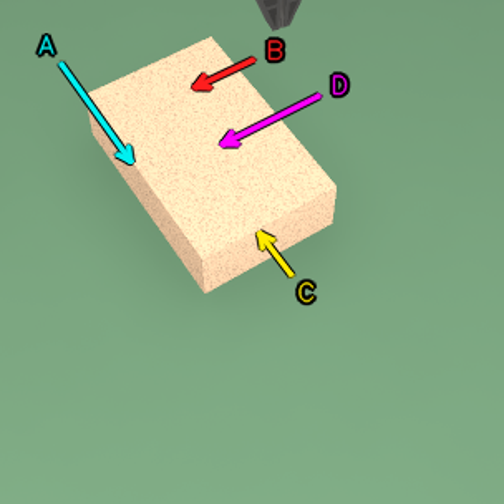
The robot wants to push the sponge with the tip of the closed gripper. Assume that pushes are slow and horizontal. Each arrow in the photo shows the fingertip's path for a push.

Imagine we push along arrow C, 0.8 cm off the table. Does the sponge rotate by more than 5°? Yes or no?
No
